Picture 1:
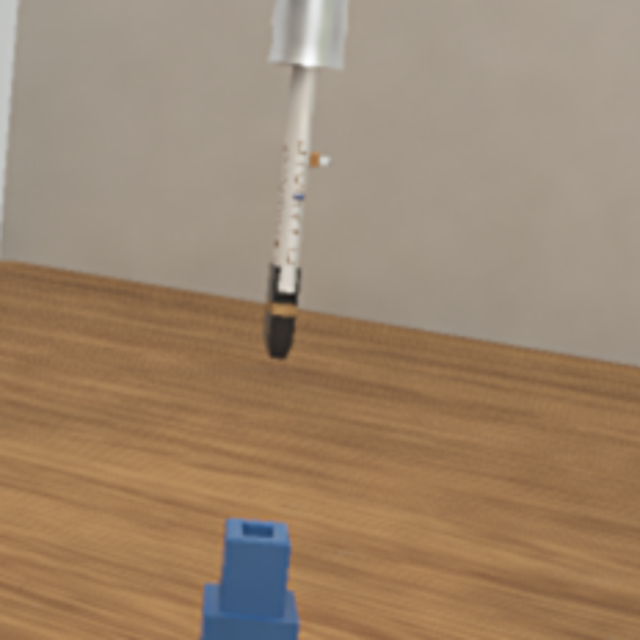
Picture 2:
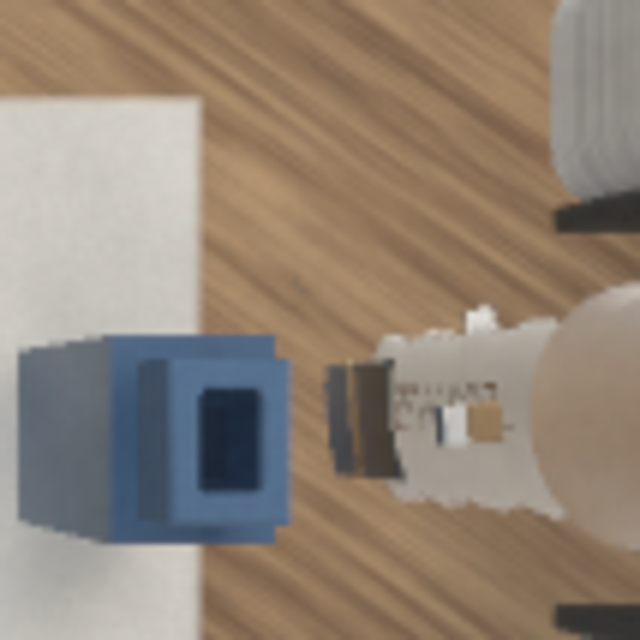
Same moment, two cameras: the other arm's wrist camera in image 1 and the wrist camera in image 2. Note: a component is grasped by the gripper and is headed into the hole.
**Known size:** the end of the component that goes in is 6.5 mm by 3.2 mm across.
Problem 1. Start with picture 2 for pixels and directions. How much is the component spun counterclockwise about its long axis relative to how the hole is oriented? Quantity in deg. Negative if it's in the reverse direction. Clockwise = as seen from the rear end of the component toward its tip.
6

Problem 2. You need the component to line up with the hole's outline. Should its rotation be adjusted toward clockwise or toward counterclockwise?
It should be adjusted toward clockwise.
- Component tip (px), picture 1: (275, 357)
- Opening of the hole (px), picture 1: (257, 530)
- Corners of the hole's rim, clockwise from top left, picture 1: (241, 522), (272, 524), (274, 538), (243, 535)
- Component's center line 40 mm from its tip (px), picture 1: (307, 45)
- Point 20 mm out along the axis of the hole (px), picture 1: (273, 382)
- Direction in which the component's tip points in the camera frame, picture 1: [-0.10, 0.98, 0.15]
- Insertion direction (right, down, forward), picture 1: [-0.10, 0.98, 0.15]
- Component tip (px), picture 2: (344, 418)
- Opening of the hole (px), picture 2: (231, 441)
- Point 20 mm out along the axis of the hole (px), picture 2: (323, 444)
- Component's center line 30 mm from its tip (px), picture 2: (565, 417)
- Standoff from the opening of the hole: 23.6 mm
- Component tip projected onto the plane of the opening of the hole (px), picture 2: (232, 418)
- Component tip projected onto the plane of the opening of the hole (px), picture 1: (257, 533)

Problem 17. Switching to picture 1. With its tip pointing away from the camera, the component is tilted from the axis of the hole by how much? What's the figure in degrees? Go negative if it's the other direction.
0
